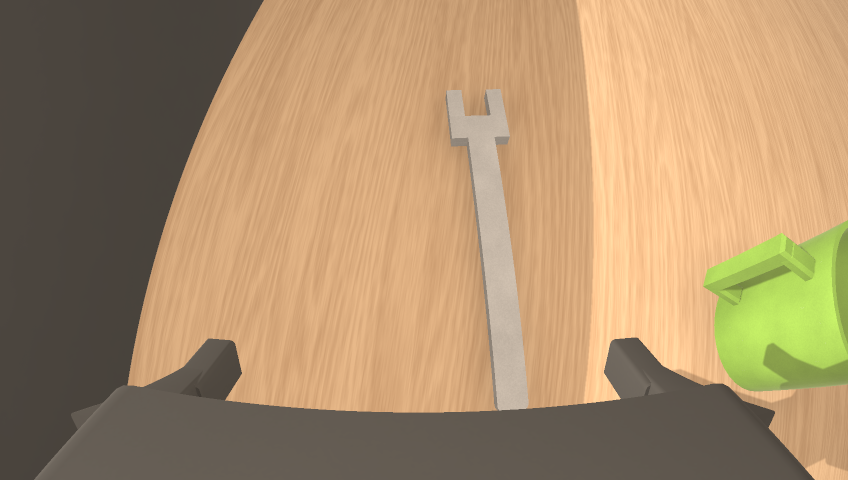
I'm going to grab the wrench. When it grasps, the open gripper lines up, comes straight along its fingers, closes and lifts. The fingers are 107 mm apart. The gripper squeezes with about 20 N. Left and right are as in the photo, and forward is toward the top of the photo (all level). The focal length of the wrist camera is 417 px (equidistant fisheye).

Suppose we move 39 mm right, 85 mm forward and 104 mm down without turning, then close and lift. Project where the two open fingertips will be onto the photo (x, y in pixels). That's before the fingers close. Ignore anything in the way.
(398, 216) and (579, 217)

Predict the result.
It's held firmly, and lifts cleanly.

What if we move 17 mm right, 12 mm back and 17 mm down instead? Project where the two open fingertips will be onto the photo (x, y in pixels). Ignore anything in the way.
(309, 402) and (632, 391)
